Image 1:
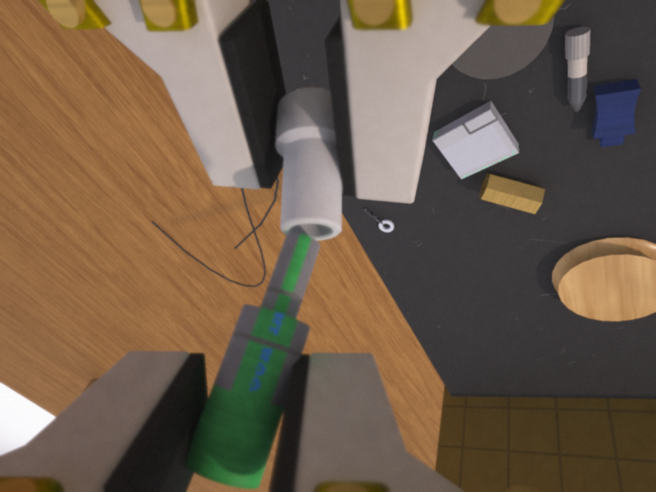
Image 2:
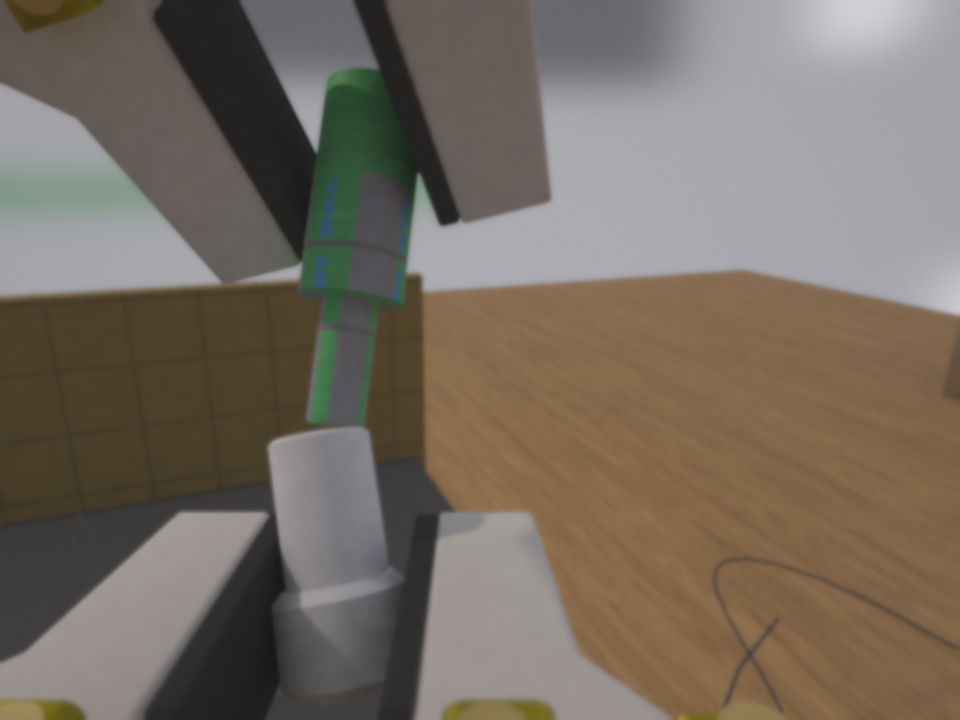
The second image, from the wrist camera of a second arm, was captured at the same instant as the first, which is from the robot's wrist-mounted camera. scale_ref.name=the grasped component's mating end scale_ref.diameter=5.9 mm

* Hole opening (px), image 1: (311, 231)
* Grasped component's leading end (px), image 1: (303, 239)
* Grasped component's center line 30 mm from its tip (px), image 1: (238, 426)
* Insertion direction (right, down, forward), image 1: [0.01, -0.95, 0.31]
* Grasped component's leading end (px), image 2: (335, 424)
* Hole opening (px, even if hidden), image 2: (318, 435)
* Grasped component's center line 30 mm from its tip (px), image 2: (369, 151)
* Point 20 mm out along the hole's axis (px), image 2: (293, 252)
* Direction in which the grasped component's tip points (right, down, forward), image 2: [-0.10, 0.99, -0.11]
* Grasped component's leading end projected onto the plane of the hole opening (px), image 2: (336, 433)
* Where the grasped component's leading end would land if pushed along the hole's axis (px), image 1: (303, 234)
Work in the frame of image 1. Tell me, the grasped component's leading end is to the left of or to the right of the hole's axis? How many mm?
Left, 1.2 mm
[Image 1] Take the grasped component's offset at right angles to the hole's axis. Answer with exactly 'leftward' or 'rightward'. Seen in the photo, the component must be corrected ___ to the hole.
rightward
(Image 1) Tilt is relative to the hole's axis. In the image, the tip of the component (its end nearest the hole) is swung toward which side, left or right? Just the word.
right
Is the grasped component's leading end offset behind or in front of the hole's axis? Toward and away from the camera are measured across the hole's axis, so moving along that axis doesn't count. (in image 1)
Behind
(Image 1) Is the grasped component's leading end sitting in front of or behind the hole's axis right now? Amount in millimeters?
Behind, 1.5 mm
